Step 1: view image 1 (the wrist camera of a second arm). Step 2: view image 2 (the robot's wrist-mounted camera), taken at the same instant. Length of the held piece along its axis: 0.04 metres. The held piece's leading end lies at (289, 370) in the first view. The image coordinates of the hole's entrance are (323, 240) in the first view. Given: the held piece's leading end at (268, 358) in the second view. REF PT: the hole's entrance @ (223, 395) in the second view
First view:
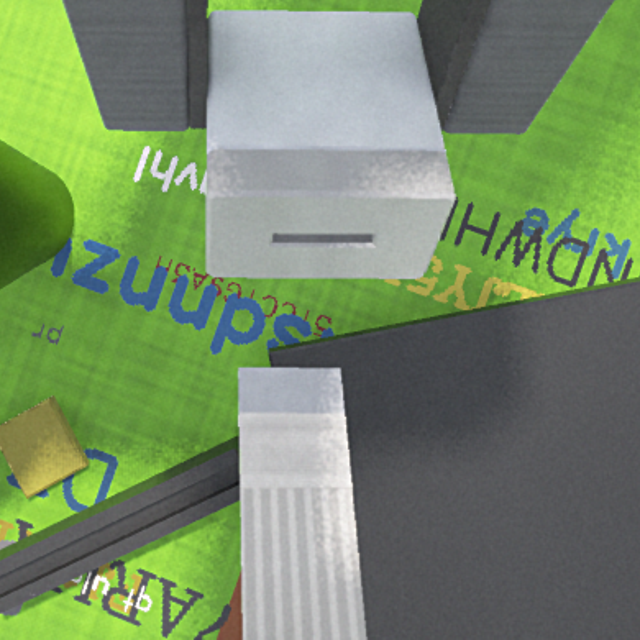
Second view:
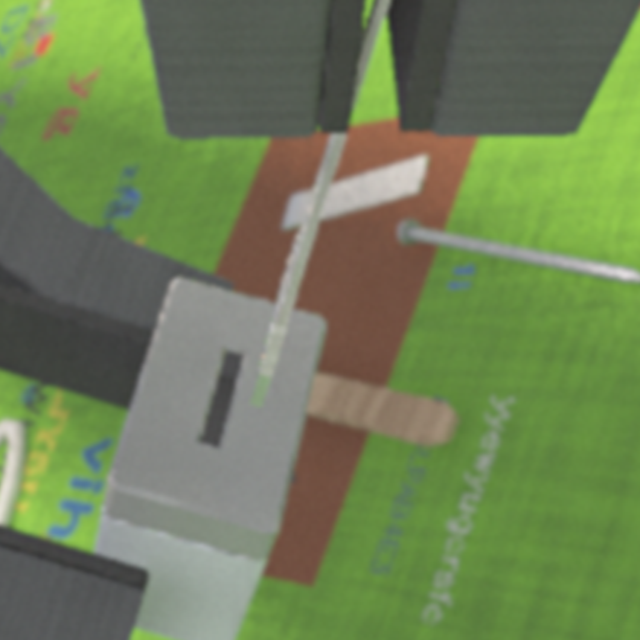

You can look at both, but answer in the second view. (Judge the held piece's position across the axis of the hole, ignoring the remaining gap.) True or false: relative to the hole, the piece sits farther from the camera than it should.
False
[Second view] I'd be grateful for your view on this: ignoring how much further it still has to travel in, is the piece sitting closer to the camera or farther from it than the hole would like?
closer
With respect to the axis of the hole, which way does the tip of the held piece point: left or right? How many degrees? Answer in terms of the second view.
0°
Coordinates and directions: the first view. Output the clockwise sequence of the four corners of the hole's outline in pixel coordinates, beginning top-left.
(273, 235), (375, 236), (372, 245), (272, 245)
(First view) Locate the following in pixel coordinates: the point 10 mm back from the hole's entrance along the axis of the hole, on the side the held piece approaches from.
(332, 339)
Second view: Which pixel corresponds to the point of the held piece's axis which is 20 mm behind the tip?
(324, 179)
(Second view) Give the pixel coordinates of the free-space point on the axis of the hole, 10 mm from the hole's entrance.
(243, 324)
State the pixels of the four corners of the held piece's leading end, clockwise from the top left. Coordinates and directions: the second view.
(274, 311), (285, 314), (261, 407), (249, 404)
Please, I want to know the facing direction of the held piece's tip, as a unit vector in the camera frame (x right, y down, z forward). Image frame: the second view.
[-0.13, 0.60, 0.79]
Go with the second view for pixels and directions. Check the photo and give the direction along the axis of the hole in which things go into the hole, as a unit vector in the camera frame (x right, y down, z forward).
[-0.13, 0.60, 0.79]
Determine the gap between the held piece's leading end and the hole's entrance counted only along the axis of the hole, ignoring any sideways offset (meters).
0.012
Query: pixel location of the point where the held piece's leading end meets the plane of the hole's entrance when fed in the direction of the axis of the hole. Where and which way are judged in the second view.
(242, 440)
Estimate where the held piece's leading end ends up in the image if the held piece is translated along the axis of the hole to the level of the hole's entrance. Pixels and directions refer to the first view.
(282, 254)
